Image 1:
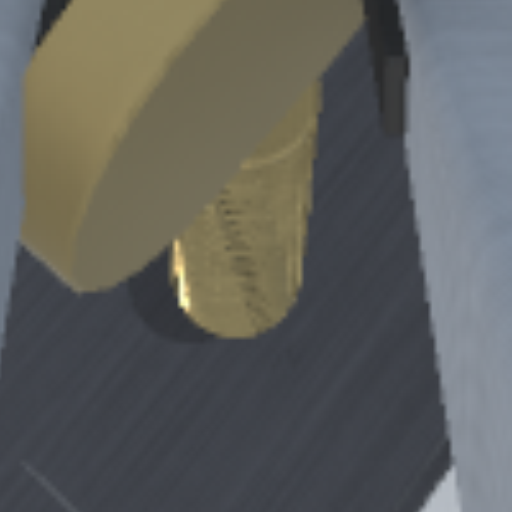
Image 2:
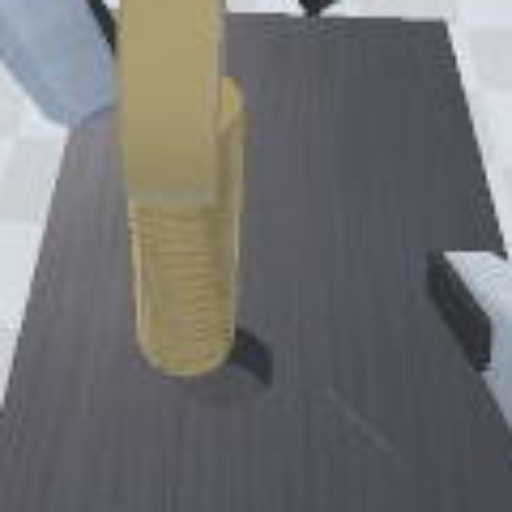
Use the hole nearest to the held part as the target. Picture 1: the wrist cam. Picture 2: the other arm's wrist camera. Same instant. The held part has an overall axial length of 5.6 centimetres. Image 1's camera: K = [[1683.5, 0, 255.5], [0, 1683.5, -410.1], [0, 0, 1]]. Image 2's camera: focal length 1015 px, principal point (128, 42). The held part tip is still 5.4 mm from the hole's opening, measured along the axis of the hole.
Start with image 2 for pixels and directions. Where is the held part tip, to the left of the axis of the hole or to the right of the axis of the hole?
left

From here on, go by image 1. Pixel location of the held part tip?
(236, 273)

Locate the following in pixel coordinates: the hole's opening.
(192, 273)

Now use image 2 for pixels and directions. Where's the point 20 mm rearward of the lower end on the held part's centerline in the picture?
(185, 203)

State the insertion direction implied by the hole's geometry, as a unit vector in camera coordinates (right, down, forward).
[0.03, 0.82, 0.57]

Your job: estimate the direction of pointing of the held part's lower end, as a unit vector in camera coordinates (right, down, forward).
[0.04, 0.78, 0.62]

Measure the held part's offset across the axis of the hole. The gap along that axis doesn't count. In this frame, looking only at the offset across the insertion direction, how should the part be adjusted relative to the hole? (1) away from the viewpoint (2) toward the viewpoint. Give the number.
1

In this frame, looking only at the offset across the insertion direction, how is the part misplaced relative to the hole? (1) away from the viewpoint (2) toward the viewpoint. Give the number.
2

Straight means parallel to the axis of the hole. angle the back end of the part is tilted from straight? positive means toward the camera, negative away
+3.7°

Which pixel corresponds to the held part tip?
(185, 336)

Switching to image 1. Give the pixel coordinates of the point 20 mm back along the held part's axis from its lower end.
(239, 170)

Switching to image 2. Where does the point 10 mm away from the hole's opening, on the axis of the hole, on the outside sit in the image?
(226, 300)

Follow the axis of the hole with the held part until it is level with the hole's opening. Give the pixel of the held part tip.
(185, 370)

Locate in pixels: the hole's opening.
(223, 364)

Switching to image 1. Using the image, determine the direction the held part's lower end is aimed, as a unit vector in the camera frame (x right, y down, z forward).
[-0.02, 0.66, 0.75]

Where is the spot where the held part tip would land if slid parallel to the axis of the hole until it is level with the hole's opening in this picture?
(239, 294)

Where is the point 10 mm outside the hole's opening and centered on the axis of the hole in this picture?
(185, 232)

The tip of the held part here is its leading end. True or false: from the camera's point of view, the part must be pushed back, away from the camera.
True

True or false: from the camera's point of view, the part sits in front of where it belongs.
True
